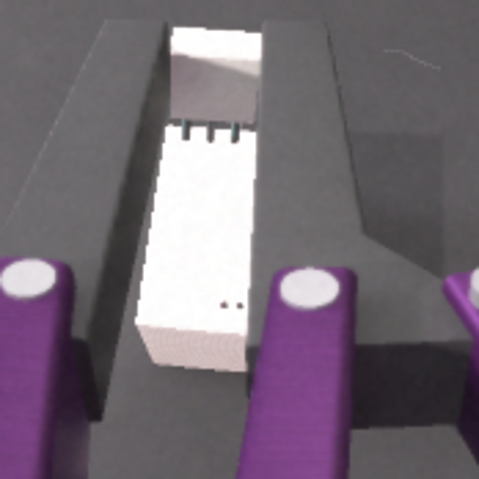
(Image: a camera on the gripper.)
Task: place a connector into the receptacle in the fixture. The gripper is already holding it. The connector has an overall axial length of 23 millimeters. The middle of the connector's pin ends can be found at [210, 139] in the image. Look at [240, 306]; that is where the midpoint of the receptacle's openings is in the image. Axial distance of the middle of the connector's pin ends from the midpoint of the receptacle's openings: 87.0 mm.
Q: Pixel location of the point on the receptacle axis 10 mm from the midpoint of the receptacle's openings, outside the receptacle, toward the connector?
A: [238, 291]
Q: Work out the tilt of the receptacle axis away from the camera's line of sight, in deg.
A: 20°
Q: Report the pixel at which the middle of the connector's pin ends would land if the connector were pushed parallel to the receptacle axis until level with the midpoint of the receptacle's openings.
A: [237, 326]
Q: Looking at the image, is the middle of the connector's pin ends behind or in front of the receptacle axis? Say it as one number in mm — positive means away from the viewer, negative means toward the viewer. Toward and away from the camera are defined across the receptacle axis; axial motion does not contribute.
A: -5
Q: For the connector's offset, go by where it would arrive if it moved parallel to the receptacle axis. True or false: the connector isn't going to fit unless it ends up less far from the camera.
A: False
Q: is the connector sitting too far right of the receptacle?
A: no
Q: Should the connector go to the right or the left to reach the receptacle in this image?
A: The right
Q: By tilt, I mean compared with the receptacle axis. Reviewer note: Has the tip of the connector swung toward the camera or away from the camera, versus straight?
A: The tip has swung 3° toward the camera.
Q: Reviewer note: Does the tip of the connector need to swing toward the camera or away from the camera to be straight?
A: The tip needs to swing 3° away from the camera.
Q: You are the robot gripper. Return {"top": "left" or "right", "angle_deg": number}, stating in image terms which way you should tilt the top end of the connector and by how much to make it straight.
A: {"top": "left", "angle_deg": 6}
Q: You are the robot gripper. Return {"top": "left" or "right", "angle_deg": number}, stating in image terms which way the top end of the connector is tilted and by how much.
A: {"top": "right", "angle_deg": 6}
